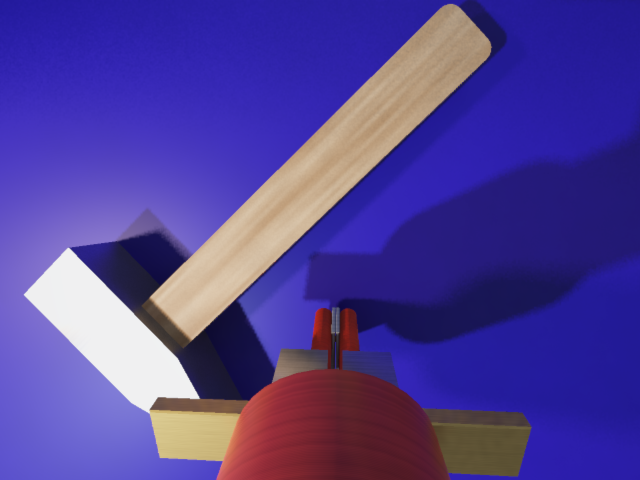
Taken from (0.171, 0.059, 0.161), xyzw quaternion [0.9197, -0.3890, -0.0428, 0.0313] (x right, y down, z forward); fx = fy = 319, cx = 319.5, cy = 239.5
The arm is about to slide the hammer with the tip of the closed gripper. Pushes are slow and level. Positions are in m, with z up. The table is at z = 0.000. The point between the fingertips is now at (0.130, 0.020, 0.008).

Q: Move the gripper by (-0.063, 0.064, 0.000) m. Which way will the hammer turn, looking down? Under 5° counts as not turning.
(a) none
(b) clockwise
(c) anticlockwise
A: a
